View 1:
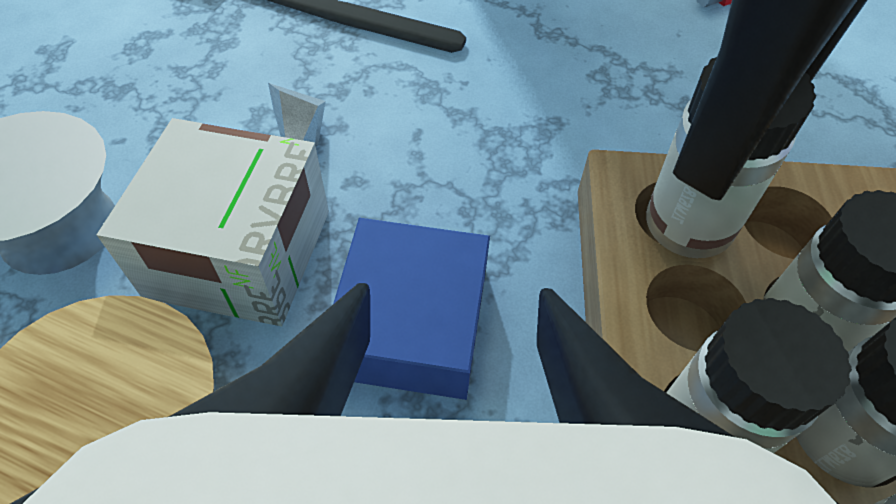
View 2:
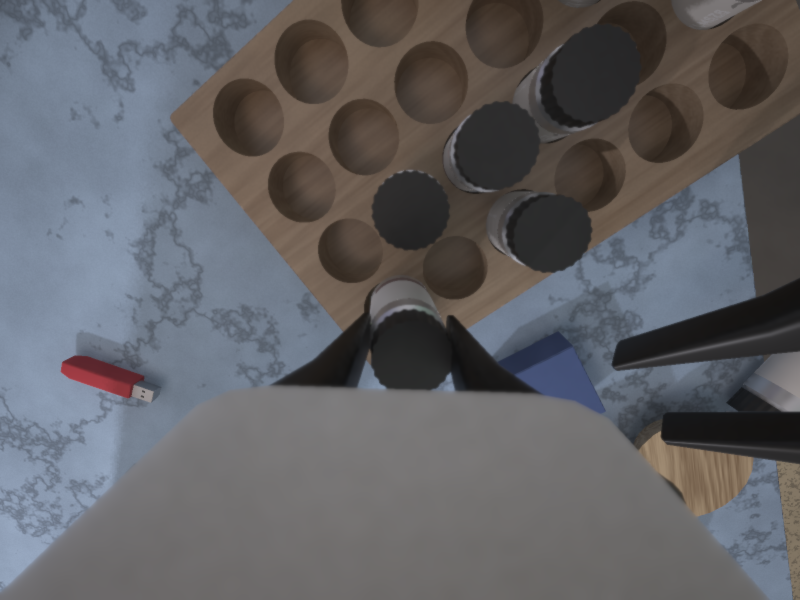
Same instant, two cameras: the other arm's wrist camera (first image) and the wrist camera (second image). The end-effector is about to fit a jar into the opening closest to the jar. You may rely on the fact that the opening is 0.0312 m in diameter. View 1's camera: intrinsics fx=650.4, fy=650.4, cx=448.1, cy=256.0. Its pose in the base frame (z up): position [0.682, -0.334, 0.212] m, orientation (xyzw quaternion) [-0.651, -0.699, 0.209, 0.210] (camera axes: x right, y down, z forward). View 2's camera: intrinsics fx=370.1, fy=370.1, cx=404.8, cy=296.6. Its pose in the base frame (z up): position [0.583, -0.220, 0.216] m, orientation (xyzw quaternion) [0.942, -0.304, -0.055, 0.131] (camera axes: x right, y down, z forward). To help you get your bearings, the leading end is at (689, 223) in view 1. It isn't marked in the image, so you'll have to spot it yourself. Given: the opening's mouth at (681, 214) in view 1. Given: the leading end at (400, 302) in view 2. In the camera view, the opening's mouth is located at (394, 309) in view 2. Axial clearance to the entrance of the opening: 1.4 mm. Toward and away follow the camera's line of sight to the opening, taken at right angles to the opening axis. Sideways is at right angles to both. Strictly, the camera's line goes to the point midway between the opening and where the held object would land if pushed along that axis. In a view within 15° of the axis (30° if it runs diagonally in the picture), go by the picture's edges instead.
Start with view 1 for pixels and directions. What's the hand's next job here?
Tilt the jar's back end 5.8 deg away from the camera, pivoting on its leading end. Shift the jar 3.7 mm left and 3.3 mm away from the camera. Then push it straight in.
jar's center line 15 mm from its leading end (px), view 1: (702, 197)
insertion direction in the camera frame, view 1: [-0.02, 0.57, 0.82]
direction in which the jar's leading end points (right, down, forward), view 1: [0.05, 0.50, 0.86]
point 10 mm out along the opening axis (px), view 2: (393, 316)
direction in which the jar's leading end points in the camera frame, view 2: [-0.08, -0.29, 0.95]
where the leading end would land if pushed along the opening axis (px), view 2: (400, 302)
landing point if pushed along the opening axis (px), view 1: (688, 225)
